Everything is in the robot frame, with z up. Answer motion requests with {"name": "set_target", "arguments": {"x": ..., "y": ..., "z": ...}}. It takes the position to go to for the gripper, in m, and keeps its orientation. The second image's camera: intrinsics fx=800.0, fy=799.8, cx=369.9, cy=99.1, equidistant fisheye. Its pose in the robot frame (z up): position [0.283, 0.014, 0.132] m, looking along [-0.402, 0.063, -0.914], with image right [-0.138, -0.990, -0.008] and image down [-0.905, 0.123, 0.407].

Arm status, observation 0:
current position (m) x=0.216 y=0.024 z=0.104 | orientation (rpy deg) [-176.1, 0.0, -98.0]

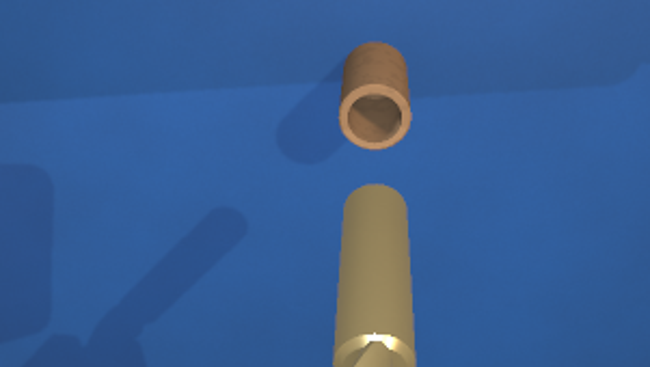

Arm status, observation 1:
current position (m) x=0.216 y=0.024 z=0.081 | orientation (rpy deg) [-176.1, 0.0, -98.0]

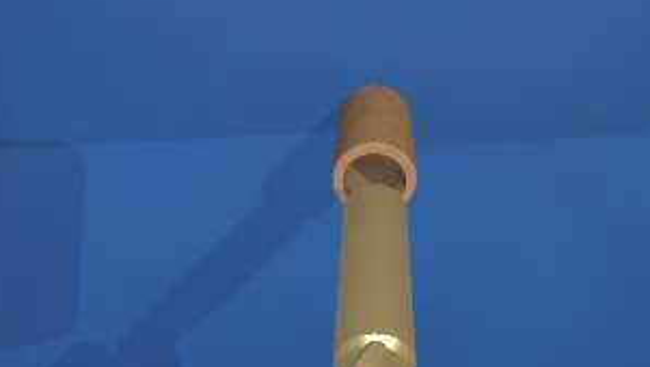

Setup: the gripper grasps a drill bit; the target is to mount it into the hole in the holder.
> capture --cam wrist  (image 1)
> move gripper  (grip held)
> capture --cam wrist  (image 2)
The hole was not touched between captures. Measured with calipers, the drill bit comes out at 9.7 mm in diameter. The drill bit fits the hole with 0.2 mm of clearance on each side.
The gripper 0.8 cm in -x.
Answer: {"name": "set_target", "arguments": {"x": 0.208, "y": 0.024, "z": 0.081}}
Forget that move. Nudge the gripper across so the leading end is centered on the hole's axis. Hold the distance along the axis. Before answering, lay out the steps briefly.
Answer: Now at x=0.216 y=0.024 z=0.081
Move by x=0.002 y=0.000 z=0.000
x: 0.216 + 0.002 = 0.218
y: 0.024 + 0.000 = 0.024
z: 0.081 + 0.000 = 0.081
So: {"name": "set_target", "arguments": {"x": 0.218, "y": 0.024, "z": 0.081}}
